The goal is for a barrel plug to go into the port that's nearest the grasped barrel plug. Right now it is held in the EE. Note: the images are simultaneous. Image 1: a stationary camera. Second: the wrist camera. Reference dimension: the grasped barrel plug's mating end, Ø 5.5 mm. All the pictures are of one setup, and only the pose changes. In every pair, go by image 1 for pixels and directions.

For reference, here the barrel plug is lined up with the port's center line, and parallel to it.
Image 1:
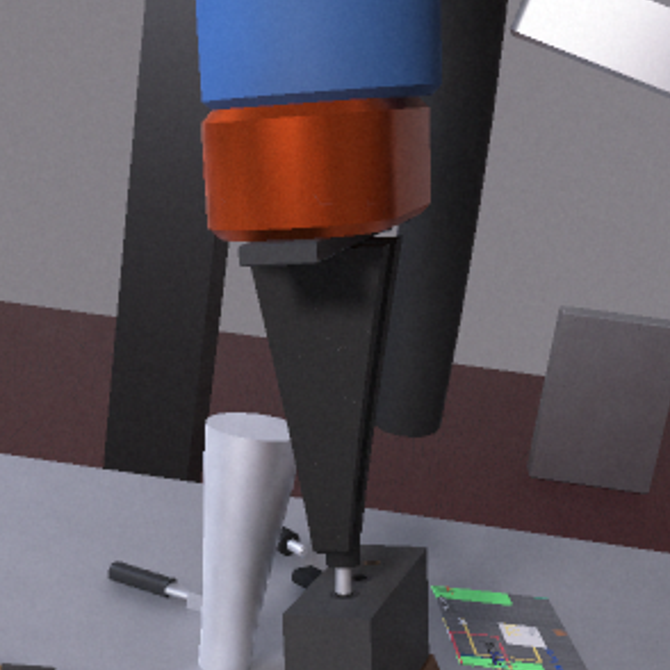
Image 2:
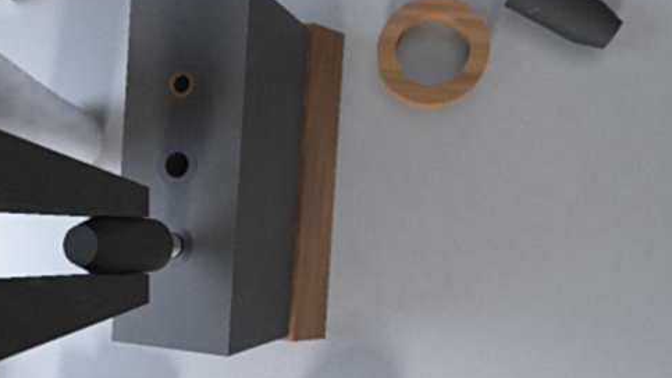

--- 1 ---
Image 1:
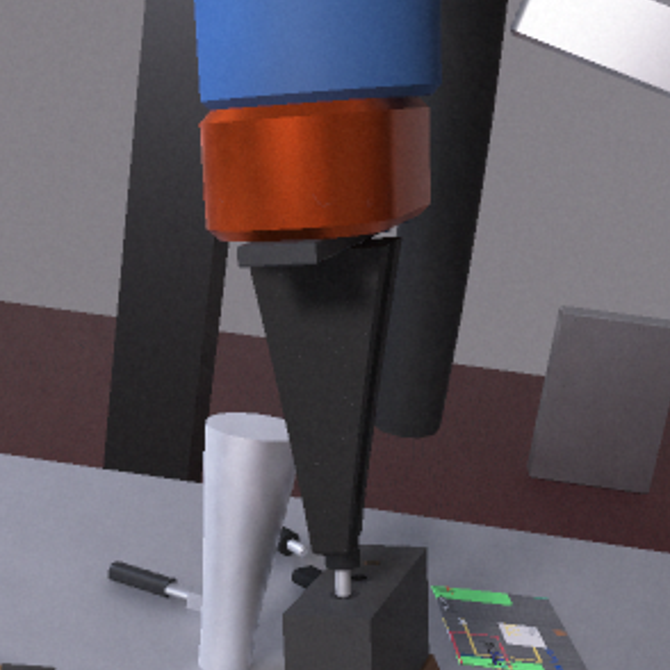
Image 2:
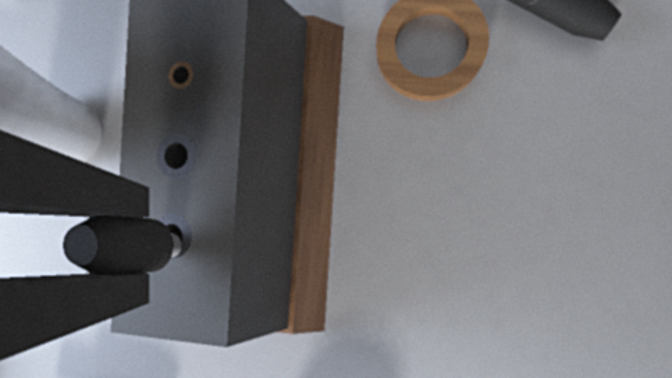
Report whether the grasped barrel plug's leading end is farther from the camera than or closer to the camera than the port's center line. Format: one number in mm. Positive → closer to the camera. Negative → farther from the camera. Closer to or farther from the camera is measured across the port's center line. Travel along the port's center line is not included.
2.1
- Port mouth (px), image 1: (344, 594)
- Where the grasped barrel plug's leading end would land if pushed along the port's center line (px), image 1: (343, 596)

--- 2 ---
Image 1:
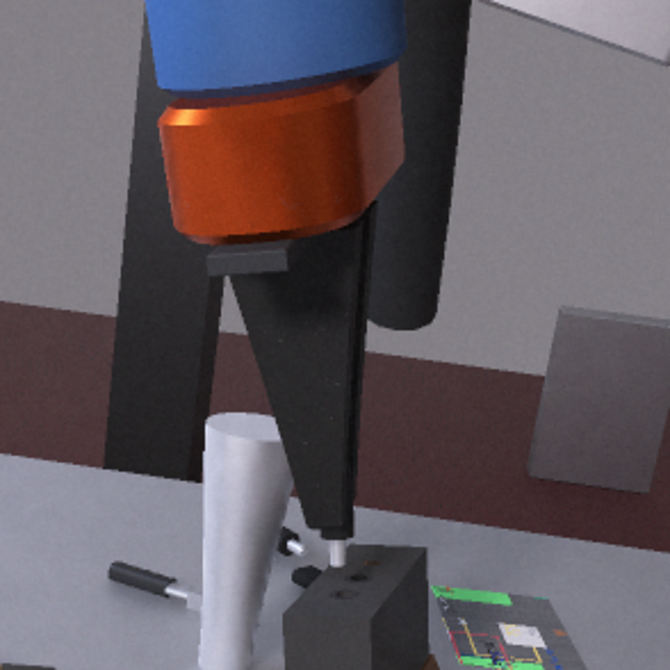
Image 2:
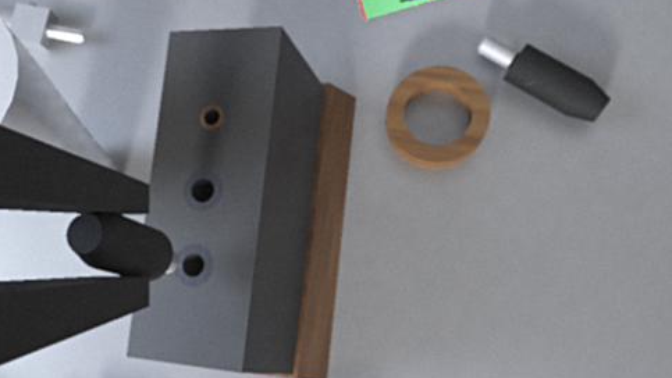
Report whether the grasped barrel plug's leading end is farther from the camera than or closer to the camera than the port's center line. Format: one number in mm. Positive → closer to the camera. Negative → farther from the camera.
0.2
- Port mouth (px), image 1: (344, 594)
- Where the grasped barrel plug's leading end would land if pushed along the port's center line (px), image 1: (339, 594)

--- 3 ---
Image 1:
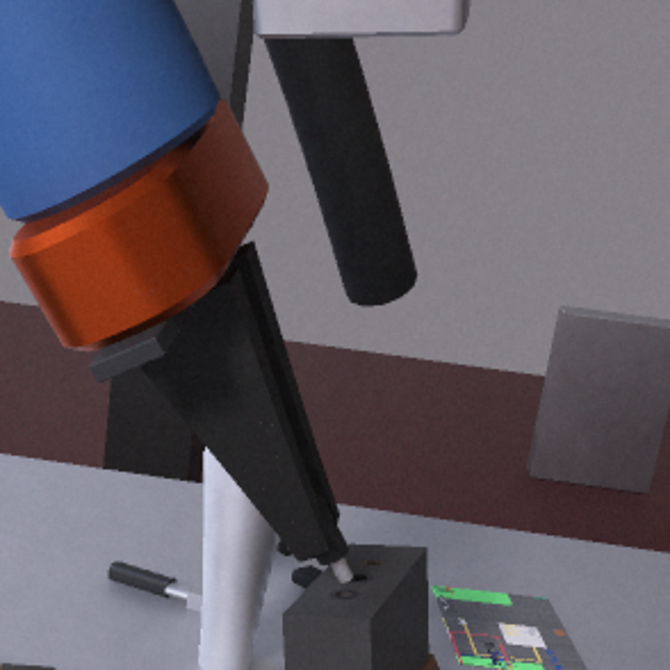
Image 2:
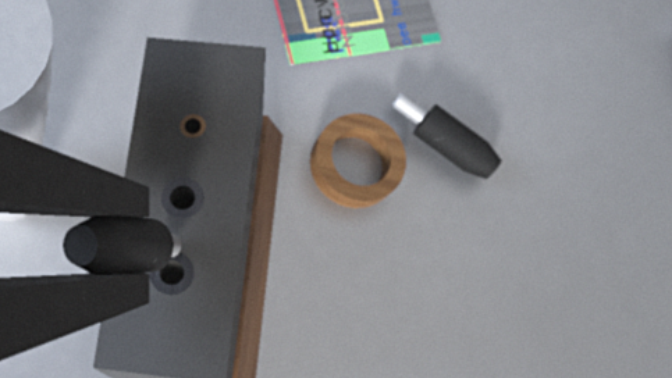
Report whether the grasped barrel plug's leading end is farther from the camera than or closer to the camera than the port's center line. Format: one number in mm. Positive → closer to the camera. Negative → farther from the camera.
-5.7
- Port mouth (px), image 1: (344, 594)
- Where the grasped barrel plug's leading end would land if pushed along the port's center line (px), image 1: (347, 589)

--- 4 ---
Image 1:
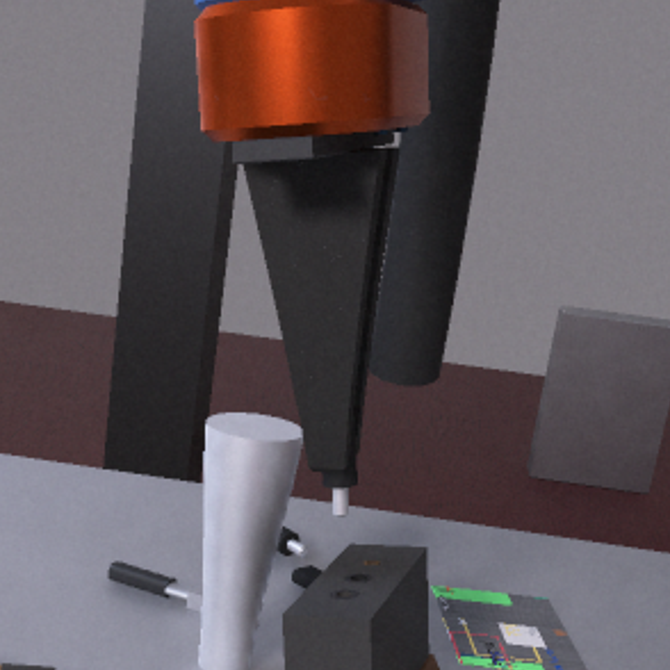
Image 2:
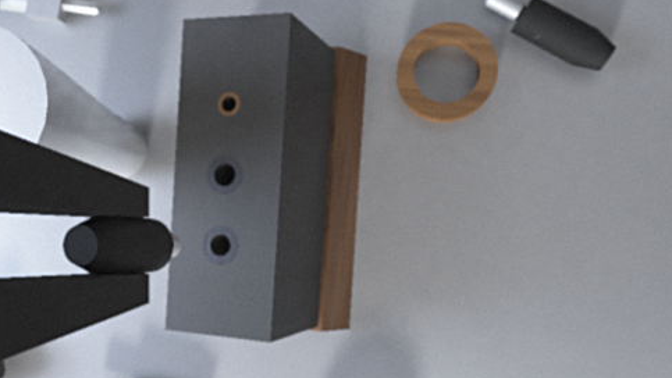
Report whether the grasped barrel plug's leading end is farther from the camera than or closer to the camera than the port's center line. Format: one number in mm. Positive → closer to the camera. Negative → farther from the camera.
0.0
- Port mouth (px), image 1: (344, 594)
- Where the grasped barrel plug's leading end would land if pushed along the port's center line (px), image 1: (344, 594)

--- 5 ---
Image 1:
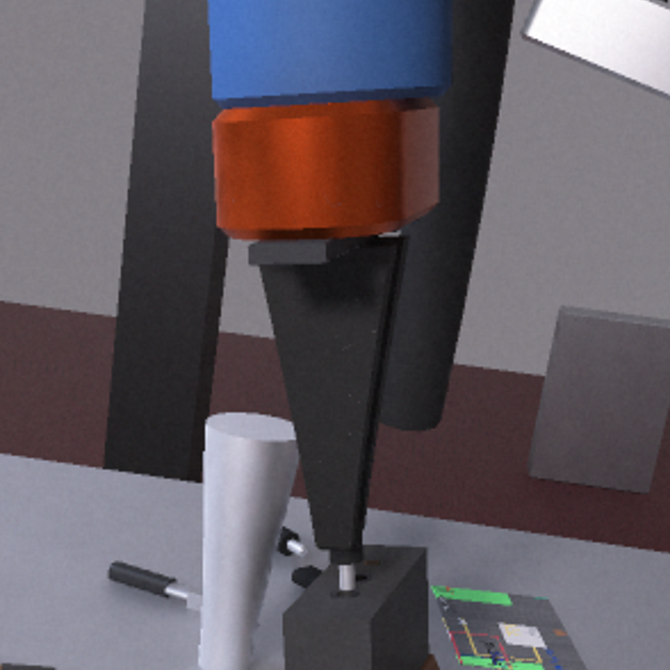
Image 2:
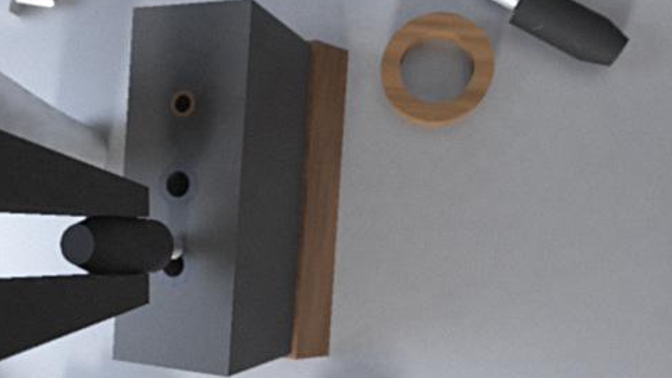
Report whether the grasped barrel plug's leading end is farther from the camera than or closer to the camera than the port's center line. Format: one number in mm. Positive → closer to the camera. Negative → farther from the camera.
-4.0
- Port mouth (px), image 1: (344, 594)
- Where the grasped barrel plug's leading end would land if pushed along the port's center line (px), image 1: (348, 590)
